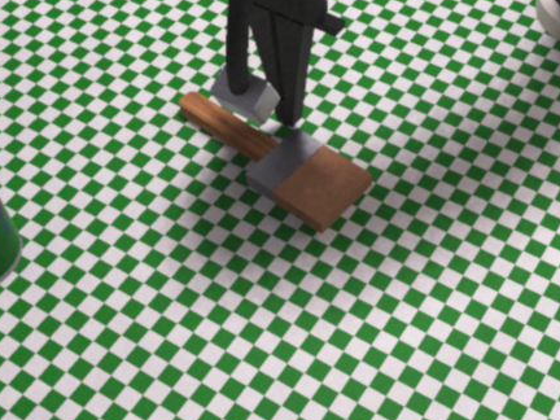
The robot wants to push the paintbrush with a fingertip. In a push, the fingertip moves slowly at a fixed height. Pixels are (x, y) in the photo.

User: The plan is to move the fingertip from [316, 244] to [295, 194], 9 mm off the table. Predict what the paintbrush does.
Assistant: It slides, and turns counterclockwise by about 10° (seen from above).
